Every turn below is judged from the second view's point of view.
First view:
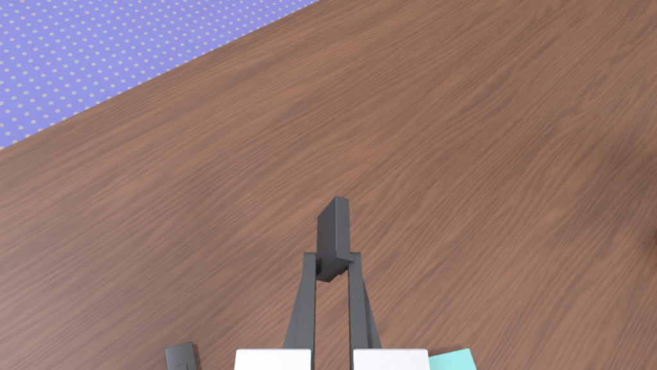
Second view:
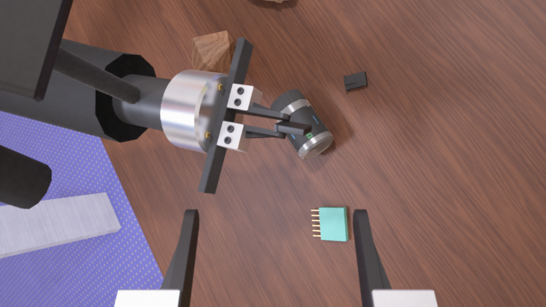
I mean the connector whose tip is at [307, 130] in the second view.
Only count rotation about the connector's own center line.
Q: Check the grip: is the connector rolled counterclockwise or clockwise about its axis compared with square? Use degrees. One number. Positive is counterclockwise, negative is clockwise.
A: 26
